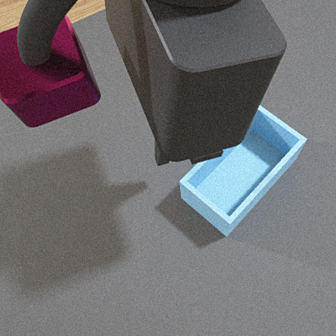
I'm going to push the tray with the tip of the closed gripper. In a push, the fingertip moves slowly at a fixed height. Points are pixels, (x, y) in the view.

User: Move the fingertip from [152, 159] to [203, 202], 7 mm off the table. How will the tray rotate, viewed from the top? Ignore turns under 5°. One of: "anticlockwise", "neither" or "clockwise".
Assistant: anticlockwise
